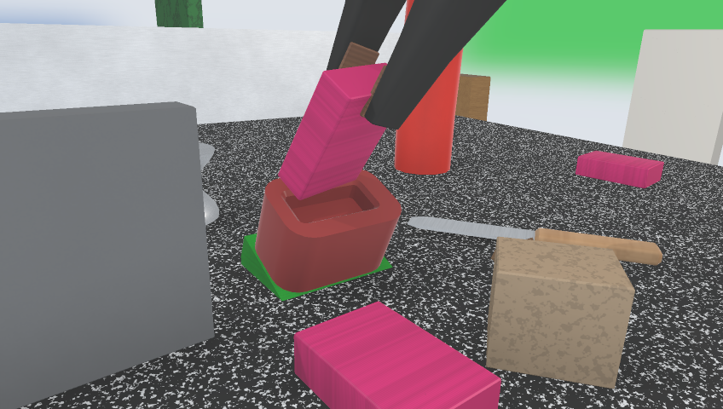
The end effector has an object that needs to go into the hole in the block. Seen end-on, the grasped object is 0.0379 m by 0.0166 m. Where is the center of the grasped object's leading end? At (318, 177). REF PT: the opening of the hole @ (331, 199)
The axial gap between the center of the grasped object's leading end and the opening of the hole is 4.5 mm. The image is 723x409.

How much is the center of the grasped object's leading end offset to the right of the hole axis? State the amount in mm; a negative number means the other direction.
-8.5
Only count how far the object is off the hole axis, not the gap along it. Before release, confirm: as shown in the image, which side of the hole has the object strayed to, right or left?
Left
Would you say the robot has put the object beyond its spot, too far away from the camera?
Yes
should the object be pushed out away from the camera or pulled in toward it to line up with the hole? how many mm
pulled in toward the camera, 7.8 mm
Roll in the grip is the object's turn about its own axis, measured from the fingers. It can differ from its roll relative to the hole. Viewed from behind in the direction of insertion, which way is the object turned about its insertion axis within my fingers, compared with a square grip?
Anticlockwise
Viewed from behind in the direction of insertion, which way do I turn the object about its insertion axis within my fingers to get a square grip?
Clockwise
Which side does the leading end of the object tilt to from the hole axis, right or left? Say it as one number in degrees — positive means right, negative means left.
-10
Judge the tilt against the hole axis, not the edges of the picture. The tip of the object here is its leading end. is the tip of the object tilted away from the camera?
yes
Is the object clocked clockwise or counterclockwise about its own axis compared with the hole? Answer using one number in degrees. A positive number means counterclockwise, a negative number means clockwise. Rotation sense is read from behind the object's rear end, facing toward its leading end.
13
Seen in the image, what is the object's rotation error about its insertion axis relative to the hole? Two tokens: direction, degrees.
anticlockwise 13
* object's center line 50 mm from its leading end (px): (362, 92)
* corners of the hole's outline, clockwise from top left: (283, 193), (356, 181), (377, 205), (302, 221)
